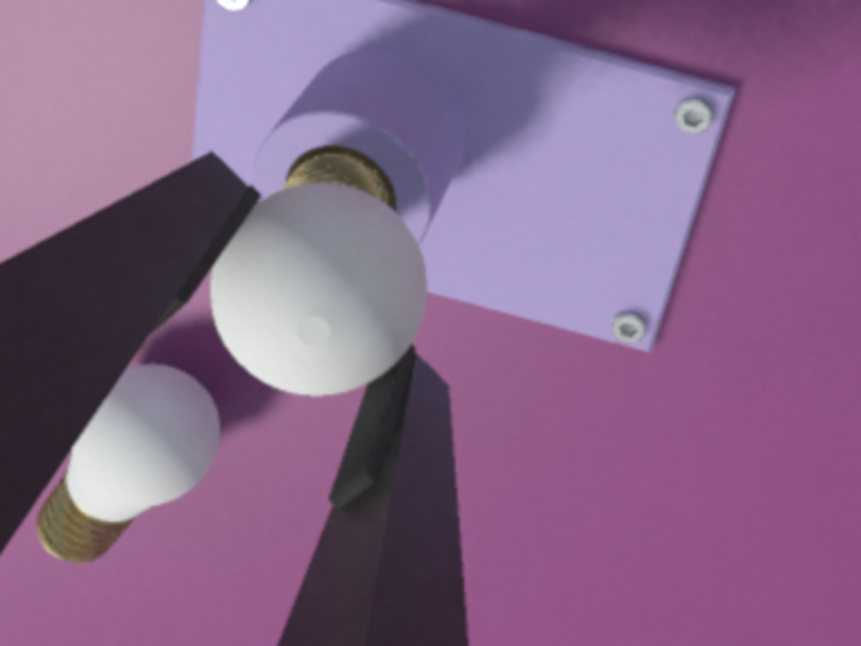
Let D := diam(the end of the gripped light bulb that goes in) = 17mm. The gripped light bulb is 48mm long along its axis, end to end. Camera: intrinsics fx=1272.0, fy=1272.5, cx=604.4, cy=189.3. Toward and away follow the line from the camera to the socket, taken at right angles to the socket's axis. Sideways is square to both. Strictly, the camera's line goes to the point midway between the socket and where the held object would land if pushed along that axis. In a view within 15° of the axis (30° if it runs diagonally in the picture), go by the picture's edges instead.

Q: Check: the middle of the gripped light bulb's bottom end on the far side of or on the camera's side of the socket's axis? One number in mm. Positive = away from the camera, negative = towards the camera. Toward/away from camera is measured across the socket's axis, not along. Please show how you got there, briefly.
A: Leading end at (334, 203), socket at (340, 195)
Gap along the axis ≈ 2.7 mm
Pushed straight in, it lands at (340, 194)
Its miss has a component of 0.6 px towards the camera
Scale that way ≈ 5.22 px/mm
Offset = 0.6 / 5.22 = 0.1 mm
So: -0.1
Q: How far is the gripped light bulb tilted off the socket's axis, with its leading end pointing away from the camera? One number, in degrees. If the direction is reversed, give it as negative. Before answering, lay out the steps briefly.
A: If it were straight, the gripped light bulb would be seen about 36° from end-on
It's seen about 19° from end-on
Its rear end leans 36 - 19 = 17° towards the camera, so its leading end points away from the camera
So: 17
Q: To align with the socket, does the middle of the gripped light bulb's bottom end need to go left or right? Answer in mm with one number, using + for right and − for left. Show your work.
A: Leading end at (334, 203), socket at (340, 195)
Gap along the axis ≈ 2.7 mm
Pushed straight in, it lands at (340, 194)
Its miss has a component of 1.1 px left
Scale that way ≈ 6.43 px/mm
Offset = 1.1 / 6.43 = 0.2 mm
So: 0.2
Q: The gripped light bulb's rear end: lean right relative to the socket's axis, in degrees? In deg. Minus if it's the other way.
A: 7
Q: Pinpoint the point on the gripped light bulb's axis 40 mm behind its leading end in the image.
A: (318, 304)
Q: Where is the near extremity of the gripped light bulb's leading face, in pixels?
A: (358, 162)
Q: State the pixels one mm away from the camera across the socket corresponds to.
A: 5.2
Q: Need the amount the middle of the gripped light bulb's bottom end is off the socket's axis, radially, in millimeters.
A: 0.2 mm
